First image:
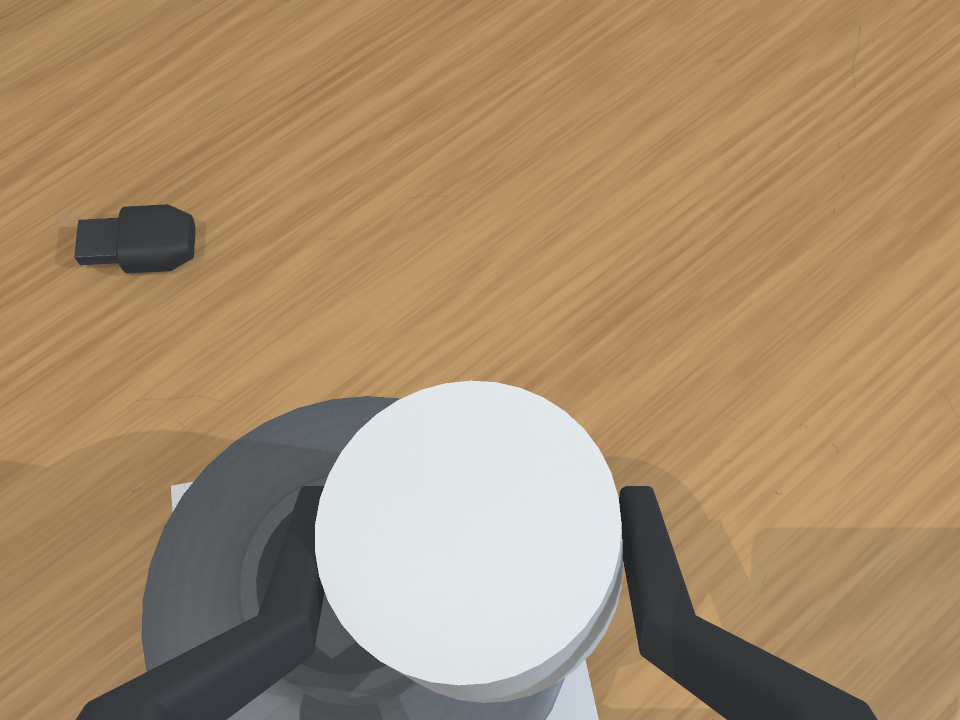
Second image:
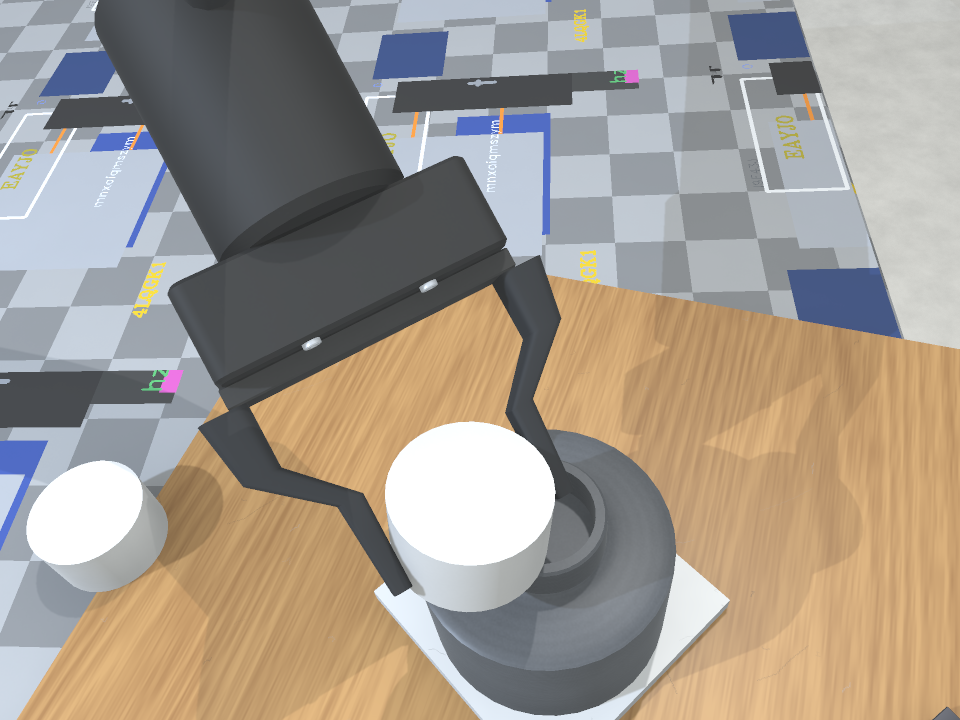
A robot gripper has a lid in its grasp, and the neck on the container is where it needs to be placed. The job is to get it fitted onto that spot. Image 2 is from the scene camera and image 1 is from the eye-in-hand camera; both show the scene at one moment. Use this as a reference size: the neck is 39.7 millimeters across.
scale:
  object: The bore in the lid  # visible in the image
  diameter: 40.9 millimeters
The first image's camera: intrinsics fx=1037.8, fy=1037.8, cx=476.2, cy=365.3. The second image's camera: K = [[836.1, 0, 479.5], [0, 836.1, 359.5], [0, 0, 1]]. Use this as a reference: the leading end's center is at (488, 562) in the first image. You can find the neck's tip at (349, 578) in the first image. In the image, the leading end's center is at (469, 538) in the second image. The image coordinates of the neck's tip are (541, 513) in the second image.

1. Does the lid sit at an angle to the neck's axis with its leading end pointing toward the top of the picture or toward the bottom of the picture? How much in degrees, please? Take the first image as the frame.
0°

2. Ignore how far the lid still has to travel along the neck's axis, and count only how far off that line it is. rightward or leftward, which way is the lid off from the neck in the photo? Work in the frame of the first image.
rightward

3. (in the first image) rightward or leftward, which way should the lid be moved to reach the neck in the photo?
leftward

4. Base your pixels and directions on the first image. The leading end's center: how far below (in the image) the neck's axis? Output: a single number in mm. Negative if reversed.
-0.3

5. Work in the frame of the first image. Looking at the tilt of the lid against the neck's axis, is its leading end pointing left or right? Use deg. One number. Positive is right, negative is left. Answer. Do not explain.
8

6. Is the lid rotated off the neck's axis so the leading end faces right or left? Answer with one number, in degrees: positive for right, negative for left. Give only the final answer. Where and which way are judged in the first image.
8
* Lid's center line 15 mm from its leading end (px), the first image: (475, 541)
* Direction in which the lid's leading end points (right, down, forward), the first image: [0.14, 0.39, 0.91]
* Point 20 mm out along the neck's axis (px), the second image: (538, 479)
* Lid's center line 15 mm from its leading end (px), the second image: (469, 510)
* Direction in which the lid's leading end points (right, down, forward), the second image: [-0.02, 0.67, 0.74]
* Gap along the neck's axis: 10.5 mm
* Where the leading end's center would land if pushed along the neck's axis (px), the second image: (472, 554)
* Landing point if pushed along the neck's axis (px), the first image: (487, 576)

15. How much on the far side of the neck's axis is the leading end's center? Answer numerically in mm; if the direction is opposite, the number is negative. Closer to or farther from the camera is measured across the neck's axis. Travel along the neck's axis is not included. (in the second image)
-10.1

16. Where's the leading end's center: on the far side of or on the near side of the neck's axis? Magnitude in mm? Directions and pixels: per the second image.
10.1 mm to the near side
